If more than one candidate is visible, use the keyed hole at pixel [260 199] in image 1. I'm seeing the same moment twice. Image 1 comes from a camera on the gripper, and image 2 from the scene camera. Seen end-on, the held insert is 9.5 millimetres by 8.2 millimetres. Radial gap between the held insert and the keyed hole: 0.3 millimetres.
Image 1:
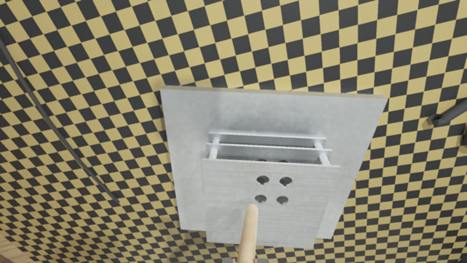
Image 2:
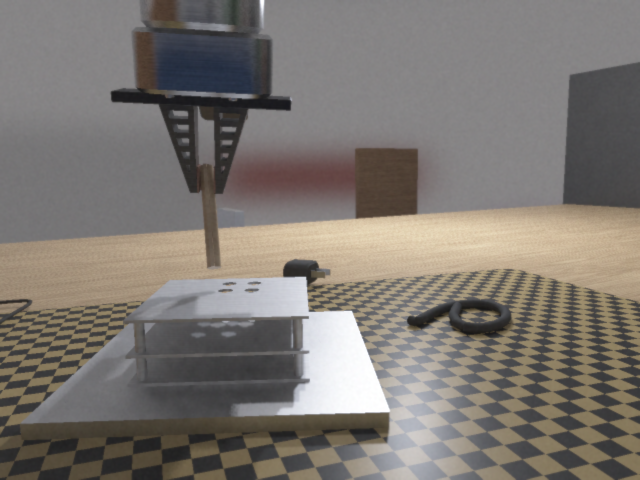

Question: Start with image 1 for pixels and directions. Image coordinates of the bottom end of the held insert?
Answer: [251, 209]
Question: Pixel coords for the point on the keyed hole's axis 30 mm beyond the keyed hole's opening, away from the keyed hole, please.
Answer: [262, 237]
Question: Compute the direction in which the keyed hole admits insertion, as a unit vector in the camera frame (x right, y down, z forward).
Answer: [0.05, -0.53, 0.84]
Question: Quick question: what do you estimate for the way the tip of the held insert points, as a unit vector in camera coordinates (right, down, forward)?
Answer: [0.14, -0.18, 0.97]
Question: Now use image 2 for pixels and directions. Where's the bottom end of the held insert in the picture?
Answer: [214, 267]
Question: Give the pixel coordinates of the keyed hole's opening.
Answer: [225, 290]
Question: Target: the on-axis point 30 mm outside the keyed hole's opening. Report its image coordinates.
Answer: [223, 239]
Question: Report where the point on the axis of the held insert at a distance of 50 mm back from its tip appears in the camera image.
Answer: [207, 187]
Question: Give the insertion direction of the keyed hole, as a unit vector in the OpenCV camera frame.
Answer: [0.01, 0.99, 0.14]
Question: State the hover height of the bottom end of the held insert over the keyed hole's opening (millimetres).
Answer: 12.9 mm
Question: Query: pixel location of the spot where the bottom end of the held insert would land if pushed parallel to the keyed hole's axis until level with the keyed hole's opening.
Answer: [215, 289]
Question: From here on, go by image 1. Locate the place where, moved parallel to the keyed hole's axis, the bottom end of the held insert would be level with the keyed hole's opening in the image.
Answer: [251, 194]
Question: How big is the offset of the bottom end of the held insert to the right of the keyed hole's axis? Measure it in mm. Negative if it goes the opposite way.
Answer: -6.1
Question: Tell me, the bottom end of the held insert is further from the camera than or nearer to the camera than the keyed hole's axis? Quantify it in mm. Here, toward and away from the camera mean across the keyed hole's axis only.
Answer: nearer, 4.3 mm
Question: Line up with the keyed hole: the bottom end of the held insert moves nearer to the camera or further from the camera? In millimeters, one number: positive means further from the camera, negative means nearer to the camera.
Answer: +4.3
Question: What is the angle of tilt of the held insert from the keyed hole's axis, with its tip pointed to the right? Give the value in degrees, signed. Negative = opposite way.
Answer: +3
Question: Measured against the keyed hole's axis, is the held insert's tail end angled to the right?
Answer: no
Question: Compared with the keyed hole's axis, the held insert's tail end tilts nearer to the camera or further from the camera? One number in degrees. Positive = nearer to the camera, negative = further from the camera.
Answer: +22
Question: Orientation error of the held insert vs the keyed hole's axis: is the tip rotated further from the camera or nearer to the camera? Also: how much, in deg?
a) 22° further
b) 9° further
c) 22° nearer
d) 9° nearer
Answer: a
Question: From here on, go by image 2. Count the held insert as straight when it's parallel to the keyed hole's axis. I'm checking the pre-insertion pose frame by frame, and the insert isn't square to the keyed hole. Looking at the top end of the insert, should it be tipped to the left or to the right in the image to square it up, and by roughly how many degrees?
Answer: To the right, about 2°
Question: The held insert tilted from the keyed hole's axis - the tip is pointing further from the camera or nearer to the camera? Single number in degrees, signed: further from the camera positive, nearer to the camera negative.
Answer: -22
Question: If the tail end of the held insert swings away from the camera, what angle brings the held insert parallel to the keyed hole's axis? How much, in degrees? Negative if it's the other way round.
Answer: -22
